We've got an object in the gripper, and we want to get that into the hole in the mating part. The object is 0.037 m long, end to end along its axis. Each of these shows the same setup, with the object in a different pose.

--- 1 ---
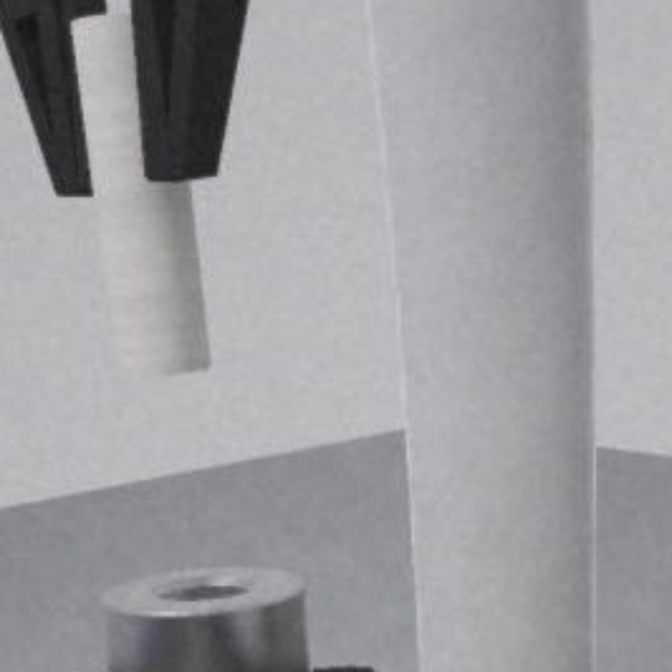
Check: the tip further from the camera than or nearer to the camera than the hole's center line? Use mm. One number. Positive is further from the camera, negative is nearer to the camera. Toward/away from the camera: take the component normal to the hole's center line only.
1.3
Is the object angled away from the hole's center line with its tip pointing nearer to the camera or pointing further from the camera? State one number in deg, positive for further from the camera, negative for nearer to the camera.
3.1
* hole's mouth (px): x=204, y=587
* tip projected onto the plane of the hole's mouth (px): x=181, y=587
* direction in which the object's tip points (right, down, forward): [0.07, 0.96, 0.25]
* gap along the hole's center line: 25.3 mm

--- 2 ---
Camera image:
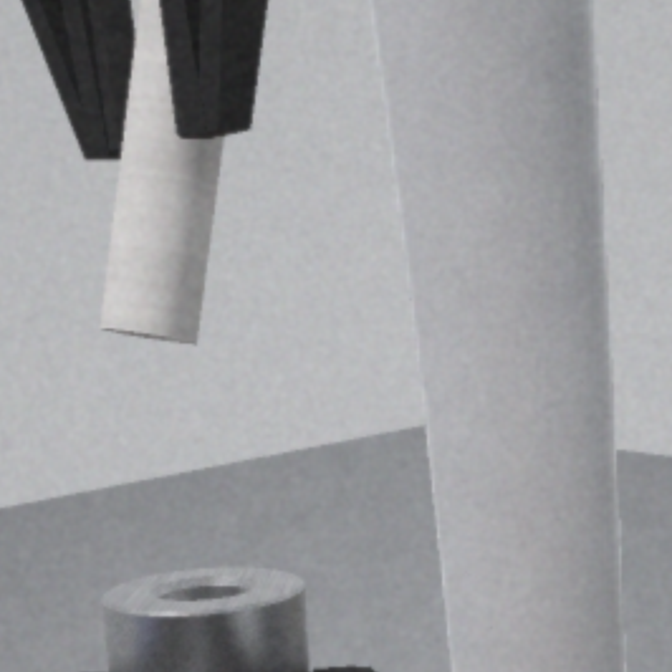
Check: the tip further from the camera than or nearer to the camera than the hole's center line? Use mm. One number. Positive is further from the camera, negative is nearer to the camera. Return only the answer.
-2.6
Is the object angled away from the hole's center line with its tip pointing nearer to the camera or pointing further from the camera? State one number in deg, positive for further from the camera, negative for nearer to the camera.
-4.0
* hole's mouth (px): x=204, y=587
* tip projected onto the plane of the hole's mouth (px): x=170, y=595
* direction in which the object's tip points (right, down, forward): [-0.15, 0.99, 0.09]
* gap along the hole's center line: 29.3 mm

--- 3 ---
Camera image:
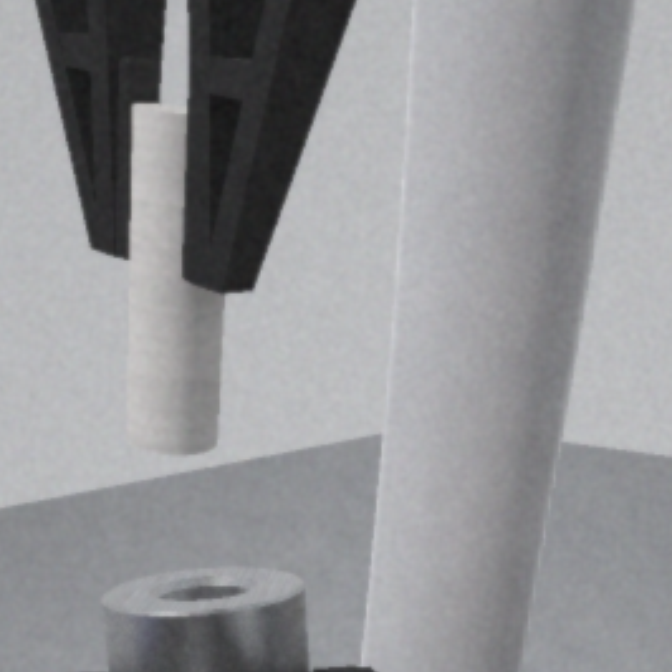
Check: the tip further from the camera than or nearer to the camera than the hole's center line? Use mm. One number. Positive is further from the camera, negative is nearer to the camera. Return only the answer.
4.9
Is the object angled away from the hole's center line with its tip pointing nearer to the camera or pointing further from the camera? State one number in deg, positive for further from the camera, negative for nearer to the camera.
13.0
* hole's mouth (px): x=204, y=587
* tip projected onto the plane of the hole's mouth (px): x=183, y=580
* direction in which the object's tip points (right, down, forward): [-0.11, 0.92, 0.39]
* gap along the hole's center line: 17.0 mm

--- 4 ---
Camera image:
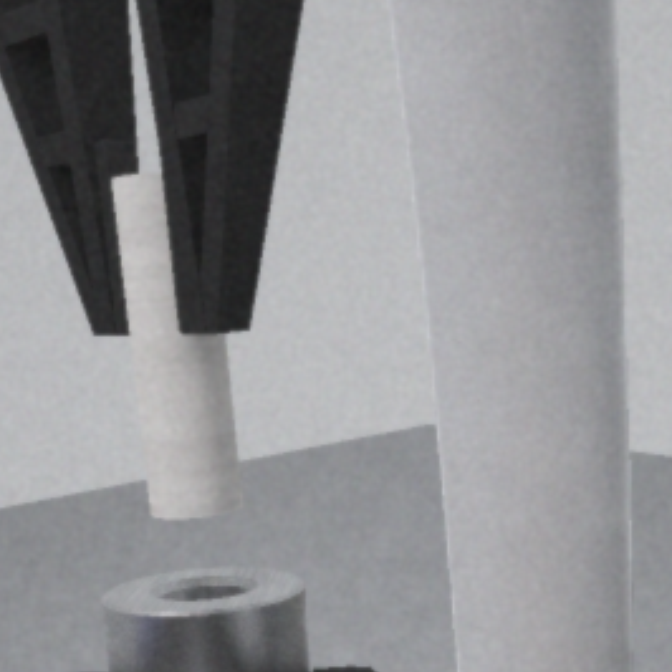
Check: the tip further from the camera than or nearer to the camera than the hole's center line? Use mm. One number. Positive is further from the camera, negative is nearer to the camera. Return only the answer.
0.0
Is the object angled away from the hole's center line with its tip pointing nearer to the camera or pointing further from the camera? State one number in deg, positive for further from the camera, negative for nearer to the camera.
1.2
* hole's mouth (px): x=204, y=587
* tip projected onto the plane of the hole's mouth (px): x=203, y=587
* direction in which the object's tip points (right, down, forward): [0.07, 0.97, 0.22]
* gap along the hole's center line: 9.3 mm

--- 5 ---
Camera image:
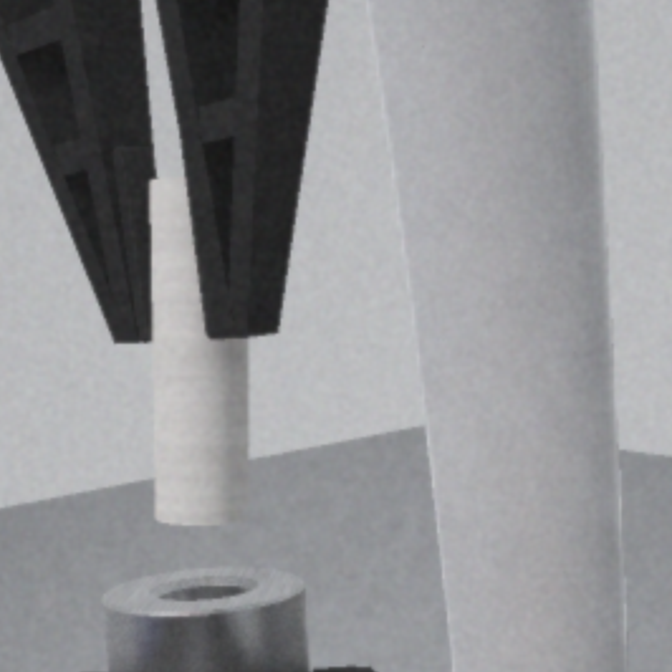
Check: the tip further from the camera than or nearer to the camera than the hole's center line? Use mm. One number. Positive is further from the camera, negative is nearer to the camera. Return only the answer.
-1.8
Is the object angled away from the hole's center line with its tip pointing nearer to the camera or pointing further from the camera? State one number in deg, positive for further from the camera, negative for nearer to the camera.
-1.2
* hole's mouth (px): x=204, y=587
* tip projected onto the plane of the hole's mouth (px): x=208, y=590
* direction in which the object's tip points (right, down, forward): [-0.02, 0.99, 0.16]
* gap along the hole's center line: 8.5 mm

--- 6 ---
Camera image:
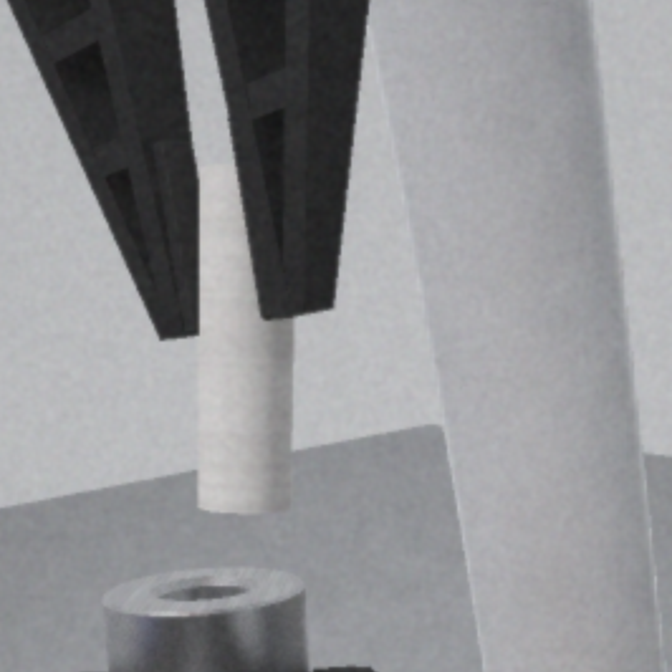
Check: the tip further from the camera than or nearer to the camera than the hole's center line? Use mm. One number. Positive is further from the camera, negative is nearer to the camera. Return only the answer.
-2.5
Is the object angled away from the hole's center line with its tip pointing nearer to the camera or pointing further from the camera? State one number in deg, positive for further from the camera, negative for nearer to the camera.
-0.7
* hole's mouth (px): x=204, y=587
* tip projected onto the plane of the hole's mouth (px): x=250, y=588
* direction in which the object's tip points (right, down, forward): [-0.03, 0.98, 0.17]
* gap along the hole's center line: 9.6 mm

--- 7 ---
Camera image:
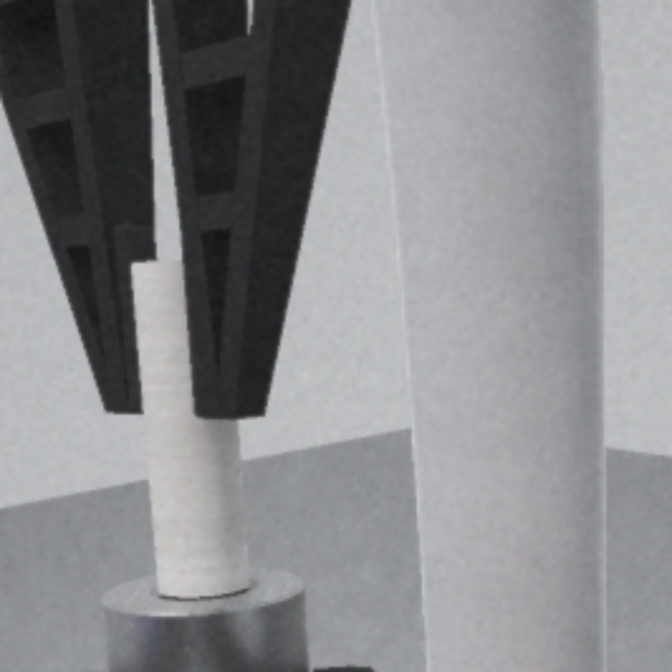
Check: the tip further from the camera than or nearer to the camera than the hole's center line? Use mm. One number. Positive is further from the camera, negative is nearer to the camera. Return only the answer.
0.0
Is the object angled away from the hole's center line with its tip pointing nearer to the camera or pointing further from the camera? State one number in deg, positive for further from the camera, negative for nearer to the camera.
0.0
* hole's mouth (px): x=204, y=587
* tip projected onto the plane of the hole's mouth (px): x=204, y=587
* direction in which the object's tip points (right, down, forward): [0.04, 0.98, 0.20]
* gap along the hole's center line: 0.2 mm

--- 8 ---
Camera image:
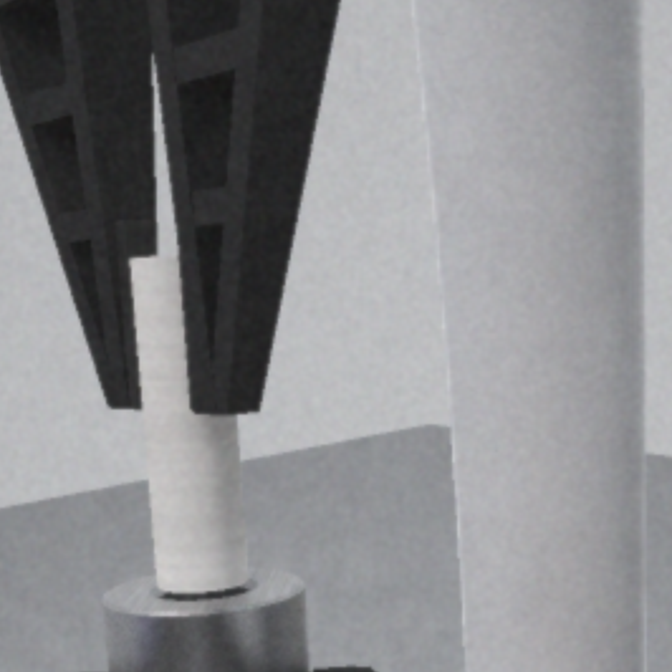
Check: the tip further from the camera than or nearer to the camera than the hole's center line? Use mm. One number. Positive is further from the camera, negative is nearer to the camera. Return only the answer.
0.1
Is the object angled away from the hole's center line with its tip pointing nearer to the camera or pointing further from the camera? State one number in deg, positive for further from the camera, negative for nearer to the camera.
0.0
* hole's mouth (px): x=204, y=587
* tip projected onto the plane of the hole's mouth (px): x=203, y=587
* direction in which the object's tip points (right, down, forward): [0.04, 0.98, 0.20]
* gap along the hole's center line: 0.7 mm
